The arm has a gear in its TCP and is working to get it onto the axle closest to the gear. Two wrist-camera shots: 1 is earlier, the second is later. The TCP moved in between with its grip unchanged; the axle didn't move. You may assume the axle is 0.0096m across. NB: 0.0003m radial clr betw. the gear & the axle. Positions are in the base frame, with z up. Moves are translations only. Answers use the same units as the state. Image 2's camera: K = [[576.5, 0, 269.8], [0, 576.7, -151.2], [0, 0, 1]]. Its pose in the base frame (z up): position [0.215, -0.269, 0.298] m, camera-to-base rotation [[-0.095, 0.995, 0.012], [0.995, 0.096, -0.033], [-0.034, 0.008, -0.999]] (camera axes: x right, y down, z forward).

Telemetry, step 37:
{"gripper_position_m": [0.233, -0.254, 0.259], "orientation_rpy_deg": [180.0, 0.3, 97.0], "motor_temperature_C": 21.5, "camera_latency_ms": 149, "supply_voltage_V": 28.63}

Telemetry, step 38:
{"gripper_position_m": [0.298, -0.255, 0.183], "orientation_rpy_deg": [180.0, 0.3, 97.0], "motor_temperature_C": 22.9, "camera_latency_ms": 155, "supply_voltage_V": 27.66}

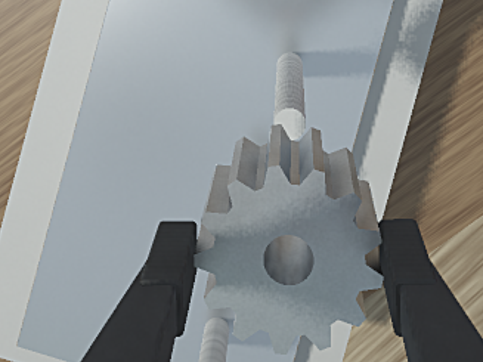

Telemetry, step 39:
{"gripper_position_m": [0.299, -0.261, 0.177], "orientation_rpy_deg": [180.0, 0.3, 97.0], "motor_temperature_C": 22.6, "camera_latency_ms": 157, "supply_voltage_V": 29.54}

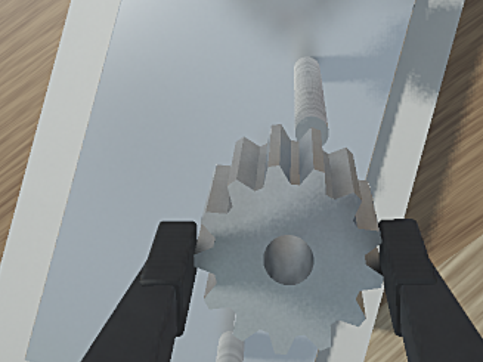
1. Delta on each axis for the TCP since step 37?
[0.066, -0.007, -0.082]
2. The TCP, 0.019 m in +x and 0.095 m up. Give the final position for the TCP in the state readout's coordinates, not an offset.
[0.318, -0.261, 0.272]
